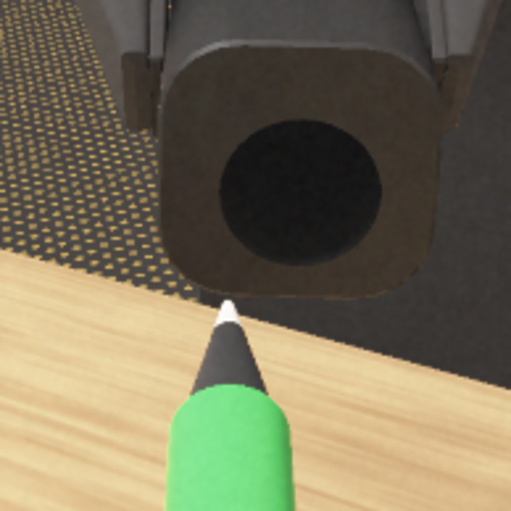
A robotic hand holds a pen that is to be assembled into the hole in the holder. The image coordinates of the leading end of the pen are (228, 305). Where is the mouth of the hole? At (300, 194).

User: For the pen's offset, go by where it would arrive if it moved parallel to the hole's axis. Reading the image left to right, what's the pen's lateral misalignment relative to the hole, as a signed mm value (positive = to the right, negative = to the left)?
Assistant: -7.6 mm

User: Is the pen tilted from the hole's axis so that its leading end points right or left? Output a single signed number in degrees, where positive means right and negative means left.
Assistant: -1

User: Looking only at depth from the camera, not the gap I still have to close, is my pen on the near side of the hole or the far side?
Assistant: It's on the far side.

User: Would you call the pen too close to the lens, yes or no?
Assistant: No
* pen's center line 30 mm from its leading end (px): (230, 489)
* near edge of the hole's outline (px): (298, 119)
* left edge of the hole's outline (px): (219, 196)
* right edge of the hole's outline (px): (381, 191)
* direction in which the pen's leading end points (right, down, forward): [0.00, -0.33, 0.94]
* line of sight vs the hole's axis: 26°
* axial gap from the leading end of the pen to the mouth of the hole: 13.6 mm
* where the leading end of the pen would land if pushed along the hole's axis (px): (229, 241)
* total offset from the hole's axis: 9.2 mm
